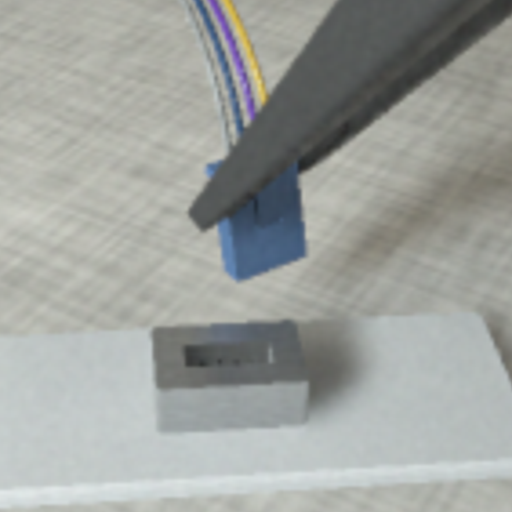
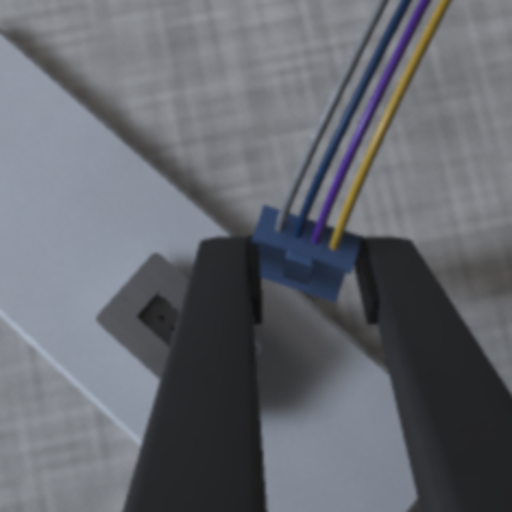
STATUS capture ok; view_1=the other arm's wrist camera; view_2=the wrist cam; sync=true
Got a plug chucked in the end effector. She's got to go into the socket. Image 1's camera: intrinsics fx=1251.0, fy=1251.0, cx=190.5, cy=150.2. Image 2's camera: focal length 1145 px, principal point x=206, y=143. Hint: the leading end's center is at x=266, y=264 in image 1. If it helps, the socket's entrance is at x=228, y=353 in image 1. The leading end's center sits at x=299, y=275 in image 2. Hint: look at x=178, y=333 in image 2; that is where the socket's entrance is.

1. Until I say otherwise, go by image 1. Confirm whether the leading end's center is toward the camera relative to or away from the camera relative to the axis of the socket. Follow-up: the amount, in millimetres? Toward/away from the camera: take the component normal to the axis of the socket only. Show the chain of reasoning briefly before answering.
Leading end at x=266, y=264, socket at x=228, y=353
Gap along the axis ≈ 2.5 mm
Pushed straight in, it lands at x=265, y=275
Its miss has a component of 79.3 px away from the camera
Scale that way ≈ 3.49 px/mm
Offset = 79.3 / 3.49 = 22.7 mm
=> Away, 22.7 mm
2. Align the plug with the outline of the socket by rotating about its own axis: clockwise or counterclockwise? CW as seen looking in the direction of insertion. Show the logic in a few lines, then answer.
Across its leading end, its midline runs from x=231, y=278 to x=300, y=251
Matched to the socket, that would run from x=226, y=270 to x=305, y=258
So it's rolled about 22° counterclockwise
=> Clockwise
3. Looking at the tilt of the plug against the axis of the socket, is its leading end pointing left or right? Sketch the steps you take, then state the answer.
Leading end at x=266, y=264
10 mm back along its center line: x=260, y=217
If it were straight, that would be at x=267, y=220
The difference has a component of 7.6 px left
At about 5.46 px/mm, that's 7.6 / 5.46 = 1.4 mm
Its tail end leans asin(1.4 / 10) = 8° that way, so its leading end points right
=> Right
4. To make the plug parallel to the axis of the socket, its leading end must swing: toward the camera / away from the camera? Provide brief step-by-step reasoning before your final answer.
Leading end at x=266, y=264
10 mm back along its center line: x=260, y=217
If it were straight, that would be at x=267, y=220
The difference has a component of 3.2 px away from the camera
At about 3.08 px/mm, that's 3.2 / 3.08 = 1.0 mm
Its tail end leans asin(1.0 / 10) = 6° that way, so its leading end points toward the camera
=> Away
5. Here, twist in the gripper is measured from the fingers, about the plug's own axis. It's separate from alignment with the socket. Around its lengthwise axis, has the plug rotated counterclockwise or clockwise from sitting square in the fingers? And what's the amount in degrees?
Clockwise, 19°
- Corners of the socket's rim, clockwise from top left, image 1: x=182, y=345, x=269, y=340, x=274, y=362, x=185, y=367
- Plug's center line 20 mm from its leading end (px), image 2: x=306, y=242
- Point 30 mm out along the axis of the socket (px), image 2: x=171, y=324
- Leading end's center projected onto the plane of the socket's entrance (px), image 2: x=298, y=276
